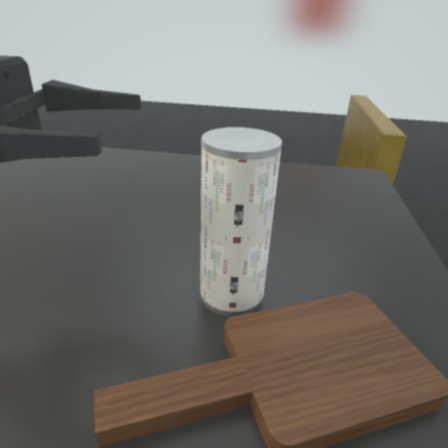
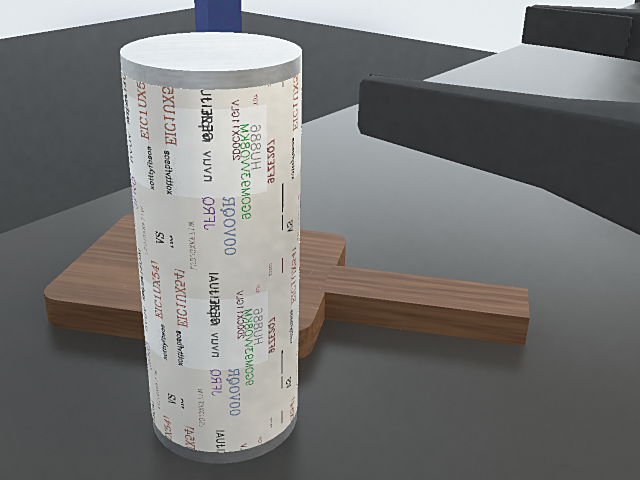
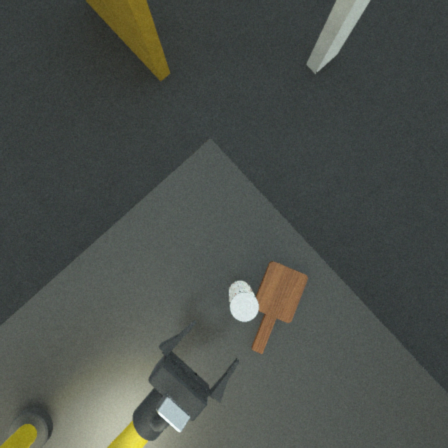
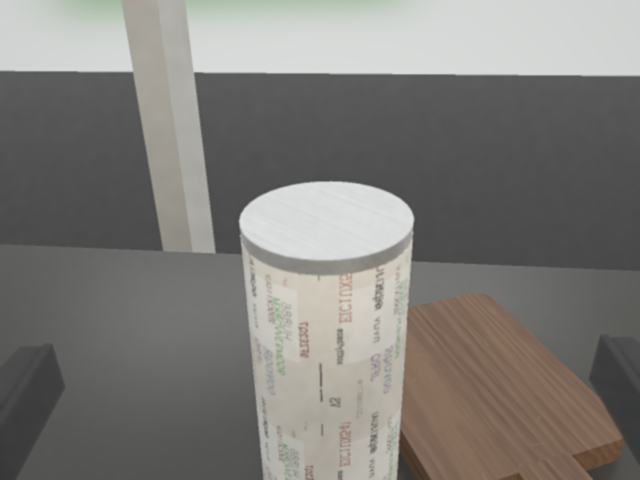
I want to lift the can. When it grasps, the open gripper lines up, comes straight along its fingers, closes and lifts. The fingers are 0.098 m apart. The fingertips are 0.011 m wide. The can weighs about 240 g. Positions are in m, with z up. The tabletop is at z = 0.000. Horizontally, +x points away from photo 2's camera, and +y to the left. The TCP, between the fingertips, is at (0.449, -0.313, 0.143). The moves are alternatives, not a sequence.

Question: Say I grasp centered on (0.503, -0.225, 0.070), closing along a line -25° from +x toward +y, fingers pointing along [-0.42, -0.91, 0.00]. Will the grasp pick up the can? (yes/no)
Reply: no

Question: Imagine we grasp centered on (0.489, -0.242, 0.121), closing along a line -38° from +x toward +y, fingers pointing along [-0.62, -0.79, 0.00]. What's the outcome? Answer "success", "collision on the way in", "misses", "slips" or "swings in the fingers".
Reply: success

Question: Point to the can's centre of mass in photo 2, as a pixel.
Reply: (219, 252)
